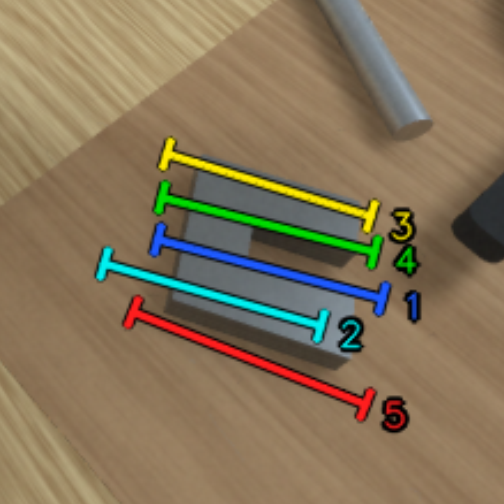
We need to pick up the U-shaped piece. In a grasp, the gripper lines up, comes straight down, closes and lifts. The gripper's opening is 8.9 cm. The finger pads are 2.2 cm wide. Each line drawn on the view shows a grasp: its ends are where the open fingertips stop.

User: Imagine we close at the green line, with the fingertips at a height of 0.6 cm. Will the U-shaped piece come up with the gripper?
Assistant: Yes
